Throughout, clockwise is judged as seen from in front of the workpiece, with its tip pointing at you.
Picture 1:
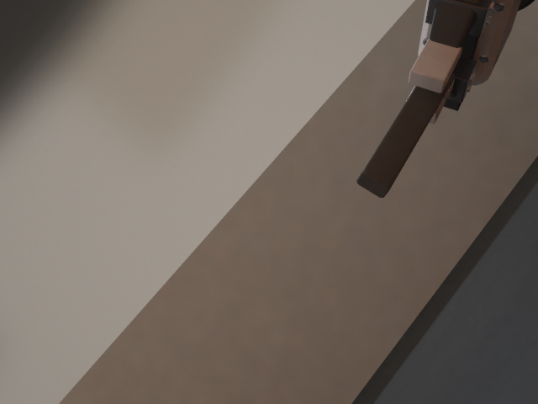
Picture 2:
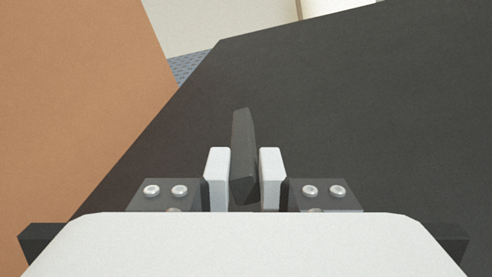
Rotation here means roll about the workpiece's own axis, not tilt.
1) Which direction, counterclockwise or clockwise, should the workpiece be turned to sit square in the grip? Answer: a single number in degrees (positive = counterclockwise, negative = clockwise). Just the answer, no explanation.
16
